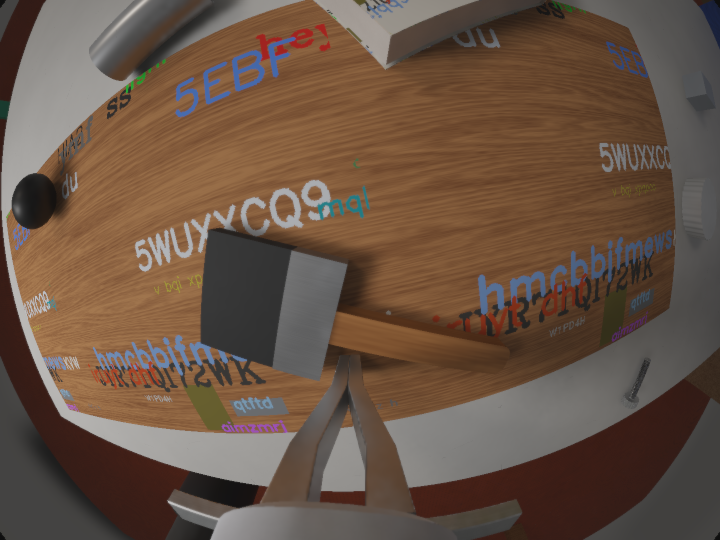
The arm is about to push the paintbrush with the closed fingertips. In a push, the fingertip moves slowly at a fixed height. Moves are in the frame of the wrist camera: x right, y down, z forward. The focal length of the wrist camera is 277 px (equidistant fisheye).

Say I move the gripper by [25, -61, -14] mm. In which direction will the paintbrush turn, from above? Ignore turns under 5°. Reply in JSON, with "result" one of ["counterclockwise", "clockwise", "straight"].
{"result": "counterclockwise"}

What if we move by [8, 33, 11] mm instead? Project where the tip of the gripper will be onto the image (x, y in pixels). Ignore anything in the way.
[365, 409]

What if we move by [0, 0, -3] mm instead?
[350, 367]
